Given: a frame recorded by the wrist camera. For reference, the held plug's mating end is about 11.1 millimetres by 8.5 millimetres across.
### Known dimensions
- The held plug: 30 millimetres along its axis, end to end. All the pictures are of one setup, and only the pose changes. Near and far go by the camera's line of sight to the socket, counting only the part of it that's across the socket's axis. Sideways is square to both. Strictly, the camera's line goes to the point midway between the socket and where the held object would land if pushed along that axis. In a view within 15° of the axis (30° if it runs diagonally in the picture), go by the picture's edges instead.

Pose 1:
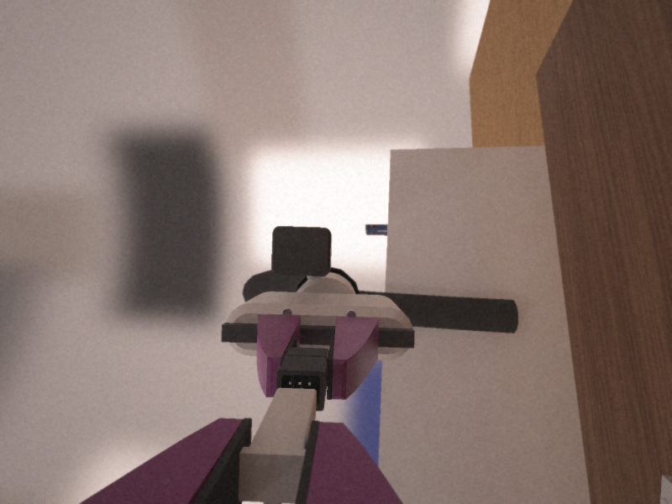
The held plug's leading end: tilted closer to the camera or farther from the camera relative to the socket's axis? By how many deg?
0 degrees
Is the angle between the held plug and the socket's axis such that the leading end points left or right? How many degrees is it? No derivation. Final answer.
0 degrees
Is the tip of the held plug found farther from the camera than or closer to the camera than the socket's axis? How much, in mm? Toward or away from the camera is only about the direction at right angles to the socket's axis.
0.0 mm
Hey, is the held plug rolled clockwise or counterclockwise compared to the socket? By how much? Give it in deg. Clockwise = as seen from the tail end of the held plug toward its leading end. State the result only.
0 degrees
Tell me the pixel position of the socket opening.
[300, 390]
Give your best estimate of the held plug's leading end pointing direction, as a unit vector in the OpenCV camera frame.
[0.01, 0.00, 1.00]

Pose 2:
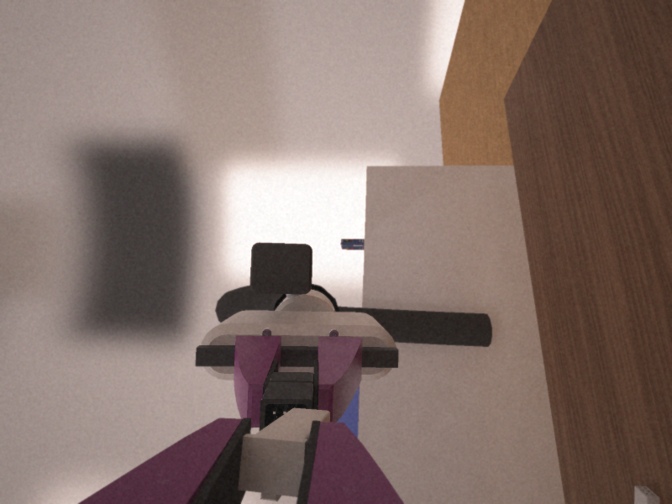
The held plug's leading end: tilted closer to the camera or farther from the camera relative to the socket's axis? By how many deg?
Farther, 11 degrees
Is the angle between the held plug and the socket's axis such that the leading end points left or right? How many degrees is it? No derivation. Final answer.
Right, 14 degrees
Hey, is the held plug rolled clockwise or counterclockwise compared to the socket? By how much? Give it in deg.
0 degrees
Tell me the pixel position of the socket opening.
[285, 420]
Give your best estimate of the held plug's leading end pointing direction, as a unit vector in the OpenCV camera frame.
[0.15, 0.27, 0.95]

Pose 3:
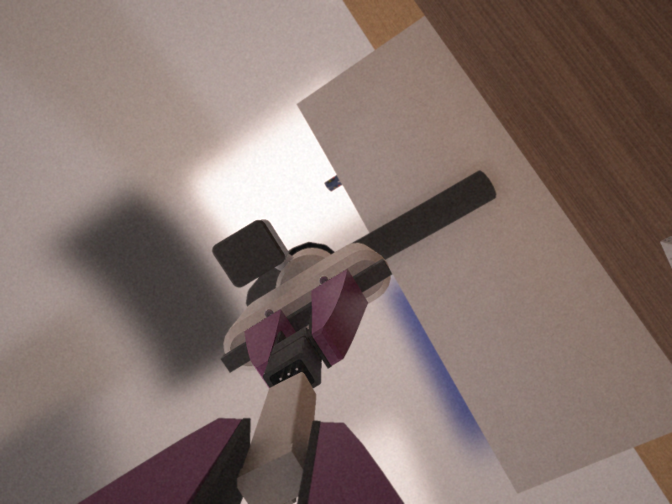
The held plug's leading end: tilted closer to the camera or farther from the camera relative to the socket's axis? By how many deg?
Closer, 3 degrees
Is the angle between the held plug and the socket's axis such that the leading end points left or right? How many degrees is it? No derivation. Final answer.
Right, 1 degree
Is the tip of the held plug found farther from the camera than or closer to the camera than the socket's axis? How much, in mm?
Closer, 2.1 mm
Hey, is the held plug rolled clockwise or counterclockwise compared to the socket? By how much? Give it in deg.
Clockwise, 3 degrees
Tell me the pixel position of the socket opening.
[292, 379]
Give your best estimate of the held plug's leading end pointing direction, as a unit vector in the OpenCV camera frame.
[-0.03, -0.14, 0.99]

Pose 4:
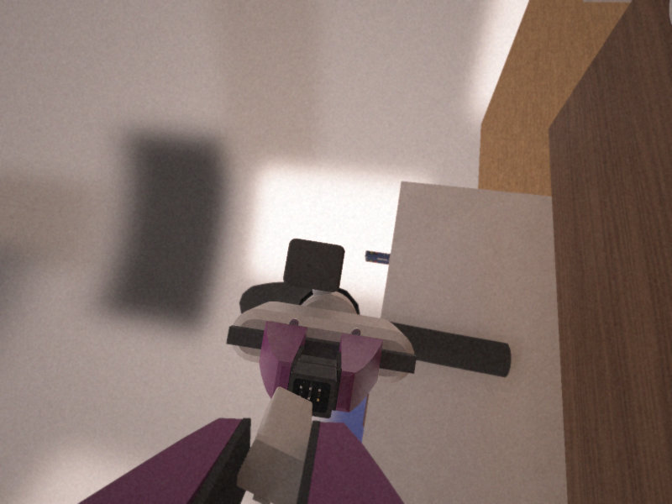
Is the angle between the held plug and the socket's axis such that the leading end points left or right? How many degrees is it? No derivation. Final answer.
Left, 4 degrees
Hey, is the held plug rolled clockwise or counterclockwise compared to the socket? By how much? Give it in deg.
Clockwise, 18 degrees
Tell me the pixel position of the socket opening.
[310, 395]
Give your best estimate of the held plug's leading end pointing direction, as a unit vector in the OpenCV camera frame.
[-0.07, 0.06, 1.00]

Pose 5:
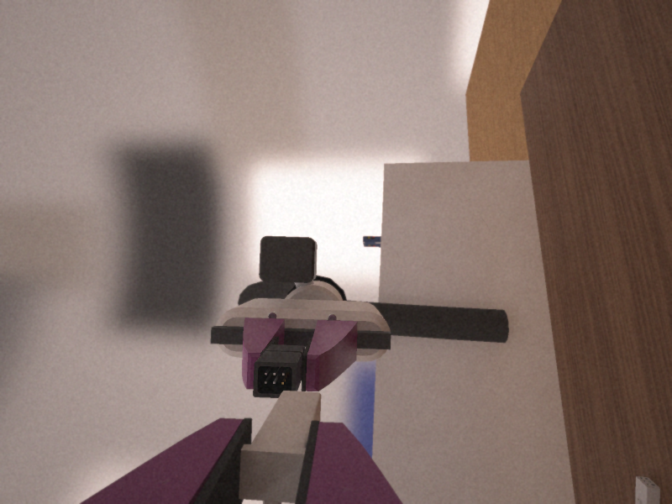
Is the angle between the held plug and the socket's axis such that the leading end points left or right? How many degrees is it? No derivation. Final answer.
Right, 3 degrees
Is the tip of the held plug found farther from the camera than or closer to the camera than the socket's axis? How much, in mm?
Closer, 5.0 mm
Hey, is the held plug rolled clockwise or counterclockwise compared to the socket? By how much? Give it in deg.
0 degrees
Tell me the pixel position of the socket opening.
[274, 380]
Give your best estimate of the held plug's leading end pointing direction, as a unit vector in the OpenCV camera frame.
[0.06, 0.04, 1.00]

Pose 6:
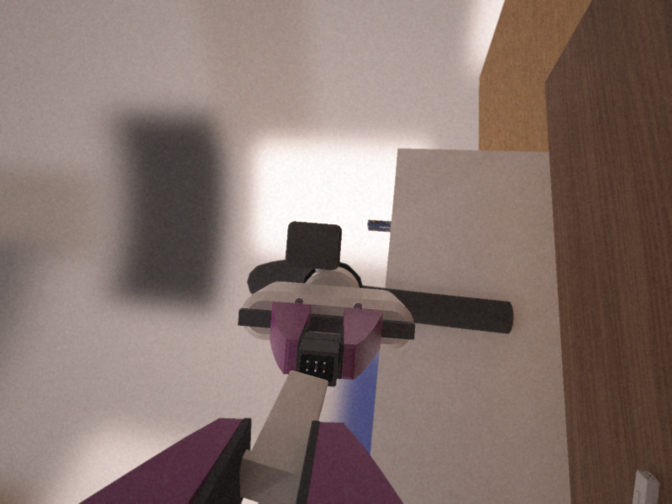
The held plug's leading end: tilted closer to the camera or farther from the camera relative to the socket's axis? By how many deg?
Closer, 13 degrees
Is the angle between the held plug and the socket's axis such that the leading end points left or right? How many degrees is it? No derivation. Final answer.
Right, 3 degrees
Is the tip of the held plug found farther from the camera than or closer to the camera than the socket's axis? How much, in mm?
Closer, 3.6 mm
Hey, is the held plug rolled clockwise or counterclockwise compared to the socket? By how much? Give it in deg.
Clockwise, 9 degrees
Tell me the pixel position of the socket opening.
[316, 368]
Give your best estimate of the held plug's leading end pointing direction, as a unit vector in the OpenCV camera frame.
[0.13, -0.21, 0.97]

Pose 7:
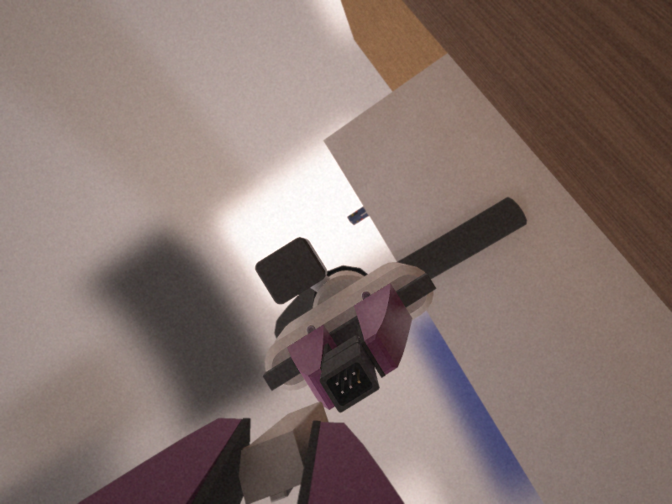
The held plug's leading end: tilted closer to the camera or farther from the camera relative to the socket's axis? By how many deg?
Farther, 13 degrees
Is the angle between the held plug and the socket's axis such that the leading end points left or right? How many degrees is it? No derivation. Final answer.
Right, 9 degrees
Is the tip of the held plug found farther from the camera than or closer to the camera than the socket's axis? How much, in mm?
Farther, 8.6 mm
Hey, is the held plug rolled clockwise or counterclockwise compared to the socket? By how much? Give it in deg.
Clockwise, 10 degrees
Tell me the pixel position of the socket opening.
[349, 384]
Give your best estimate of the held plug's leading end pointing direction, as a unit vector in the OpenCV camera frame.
[0.15, 0.24, 0.96]
